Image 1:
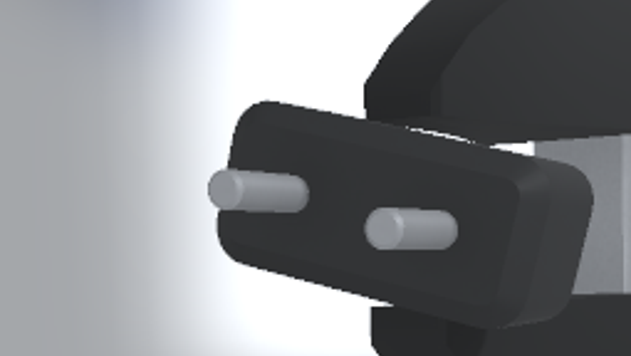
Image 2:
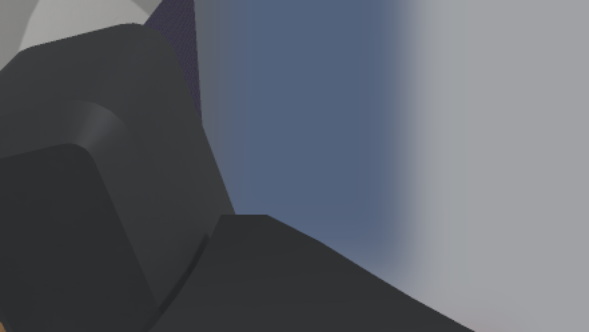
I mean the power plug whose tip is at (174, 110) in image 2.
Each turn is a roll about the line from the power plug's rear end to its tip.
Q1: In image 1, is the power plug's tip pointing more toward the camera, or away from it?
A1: Toward
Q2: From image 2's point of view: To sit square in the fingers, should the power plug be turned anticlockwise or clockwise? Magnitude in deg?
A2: Clockwise, 14.9°
